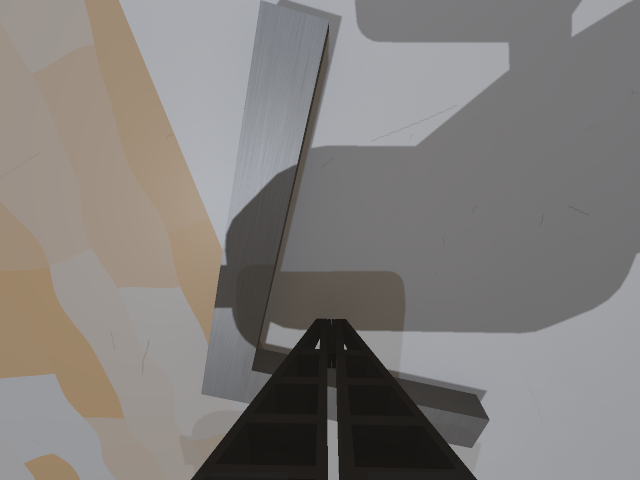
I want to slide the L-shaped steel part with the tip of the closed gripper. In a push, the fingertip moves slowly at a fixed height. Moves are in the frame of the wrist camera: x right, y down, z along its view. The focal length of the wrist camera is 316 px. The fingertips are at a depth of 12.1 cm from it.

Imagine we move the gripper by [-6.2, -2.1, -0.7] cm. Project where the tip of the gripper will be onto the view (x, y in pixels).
[159, 274]

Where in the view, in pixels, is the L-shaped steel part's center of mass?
[307, 317]

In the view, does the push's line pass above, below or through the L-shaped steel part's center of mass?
Through it

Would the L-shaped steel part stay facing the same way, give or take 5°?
Yes
